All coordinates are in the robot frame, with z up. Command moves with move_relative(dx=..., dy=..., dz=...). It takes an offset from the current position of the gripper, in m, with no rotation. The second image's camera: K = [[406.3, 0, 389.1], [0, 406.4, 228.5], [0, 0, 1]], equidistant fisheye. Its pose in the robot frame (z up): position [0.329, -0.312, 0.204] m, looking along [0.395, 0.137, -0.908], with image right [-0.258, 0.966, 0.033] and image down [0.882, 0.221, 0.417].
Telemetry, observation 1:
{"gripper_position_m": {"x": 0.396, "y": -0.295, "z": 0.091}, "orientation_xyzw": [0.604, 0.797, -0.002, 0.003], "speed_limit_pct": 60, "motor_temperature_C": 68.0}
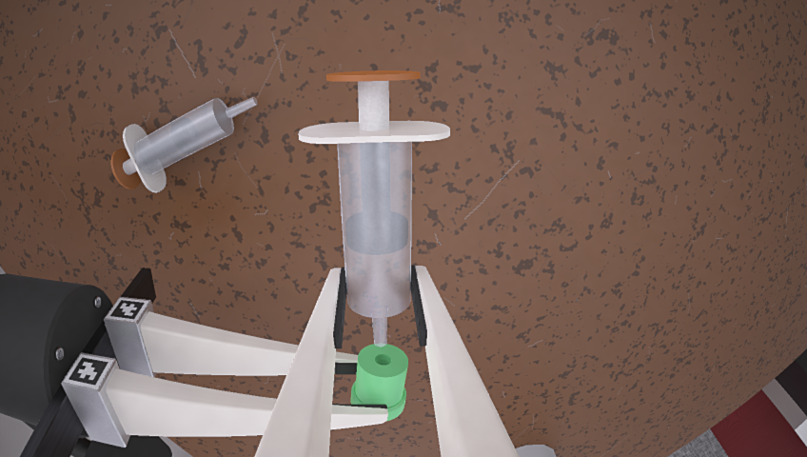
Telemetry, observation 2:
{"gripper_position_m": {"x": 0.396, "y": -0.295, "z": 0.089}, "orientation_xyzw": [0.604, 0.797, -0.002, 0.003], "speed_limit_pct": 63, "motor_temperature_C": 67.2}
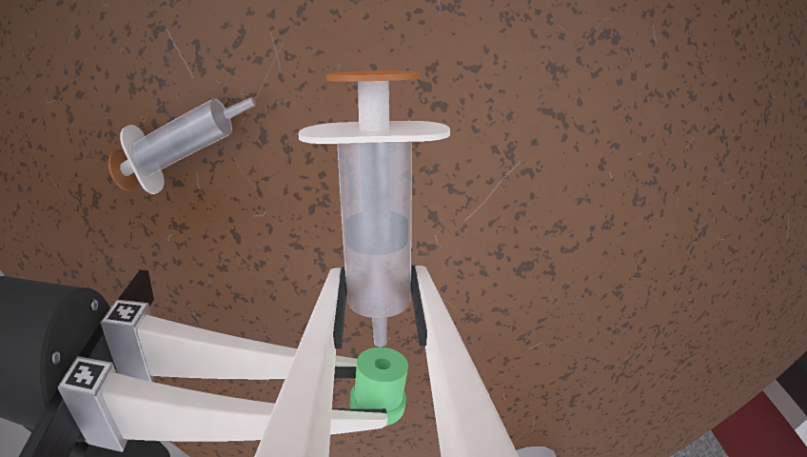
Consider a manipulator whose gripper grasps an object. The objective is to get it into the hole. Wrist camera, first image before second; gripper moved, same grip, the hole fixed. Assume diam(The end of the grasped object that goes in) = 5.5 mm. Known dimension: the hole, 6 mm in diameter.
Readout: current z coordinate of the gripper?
0.089 m
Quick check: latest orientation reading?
[0.604, 0.797, -0.002, 0.003]
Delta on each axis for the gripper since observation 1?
{"x": 0.000, "y": 0.000, "z": -0.002}
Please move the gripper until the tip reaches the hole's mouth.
move_relative(dx=0.008, dy=0.003, dz=0.001)
